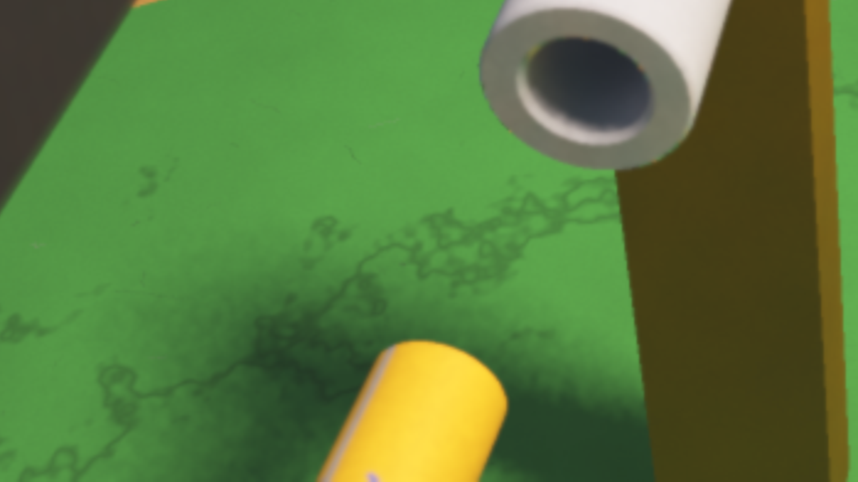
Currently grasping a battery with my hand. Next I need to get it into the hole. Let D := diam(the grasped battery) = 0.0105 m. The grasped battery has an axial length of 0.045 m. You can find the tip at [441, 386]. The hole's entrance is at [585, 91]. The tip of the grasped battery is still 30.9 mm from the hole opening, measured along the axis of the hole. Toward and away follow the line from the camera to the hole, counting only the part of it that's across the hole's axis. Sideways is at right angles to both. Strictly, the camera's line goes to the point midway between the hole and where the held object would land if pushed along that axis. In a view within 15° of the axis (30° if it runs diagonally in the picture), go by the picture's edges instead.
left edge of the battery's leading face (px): [379, 361]
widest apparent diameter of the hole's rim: 127 px
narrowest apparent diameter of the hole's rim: 92 px
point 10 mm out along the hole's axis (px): [555, 171]
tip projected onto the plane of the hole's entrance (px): [553, 106]

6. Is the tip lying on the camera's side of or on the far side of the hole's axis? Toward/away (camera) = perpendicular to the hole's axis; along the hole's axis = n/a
far side

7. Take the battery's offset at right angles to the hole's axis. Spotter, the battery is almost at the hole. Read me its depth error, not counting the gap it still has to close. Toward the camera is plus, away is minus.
-3 mm

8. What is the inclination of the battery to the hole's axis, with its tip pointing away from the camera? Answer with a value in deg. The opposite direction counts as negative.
-1

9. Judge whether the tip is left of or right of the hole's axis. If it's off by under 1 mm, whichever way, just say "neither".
left

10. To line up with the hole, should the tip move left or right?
right
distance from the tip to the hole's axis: 4 mm
